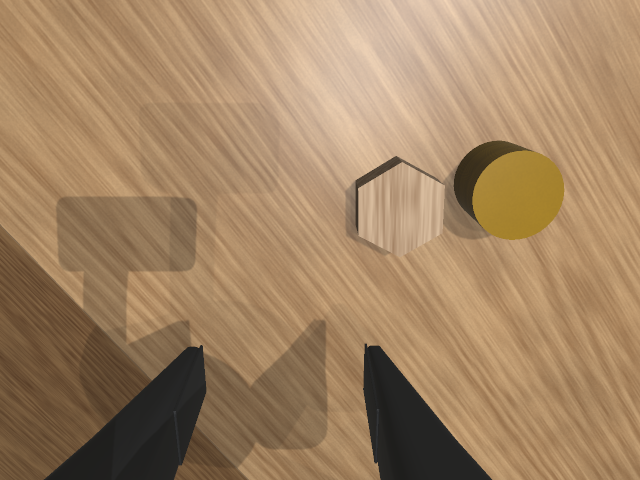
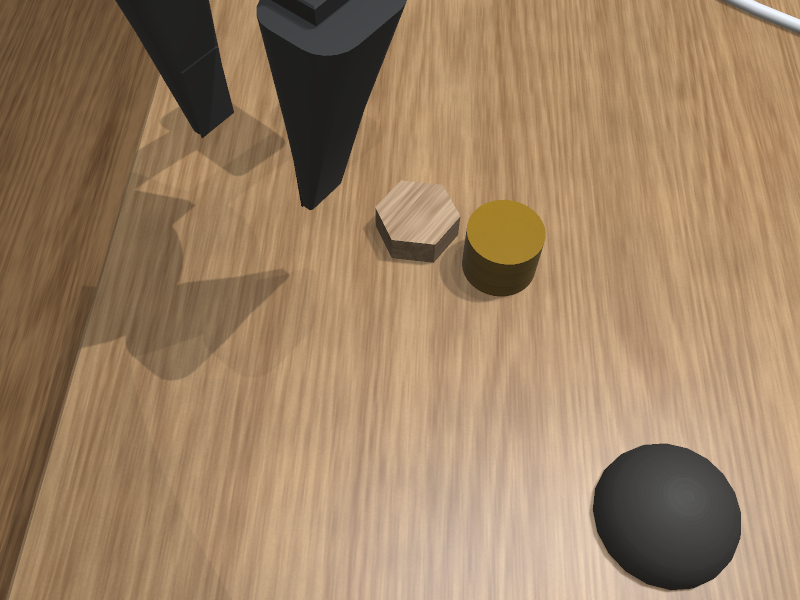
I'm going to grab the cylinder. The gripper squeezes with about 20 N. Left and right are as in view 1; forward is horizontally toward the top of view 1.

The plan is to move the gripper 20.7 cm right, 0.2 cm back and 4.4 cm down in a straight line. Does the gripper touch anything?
Yes
